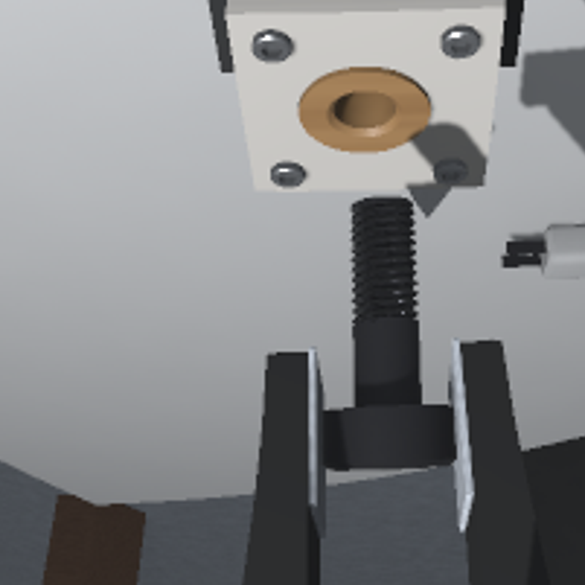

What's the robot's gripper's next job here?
Tilt the held bolt's tail end 17° toward the viewer, pivoting on its tip. Move the held bolt 2.2 mm to the left and 4.6 mm away from the viewer. Then slide it straight in.
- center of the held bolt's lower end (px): (382, 204)
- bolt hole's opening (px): (364, 114)
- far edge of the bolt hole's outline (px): (365, 133)
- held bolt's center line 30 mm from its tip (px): (388, 445)
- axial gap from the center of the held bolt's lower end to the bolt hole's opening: 18.0 mm
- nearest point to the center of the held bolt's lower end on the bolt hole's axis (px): (365, 224)
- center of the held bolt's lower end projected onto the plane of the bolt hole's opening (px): (380, 93)
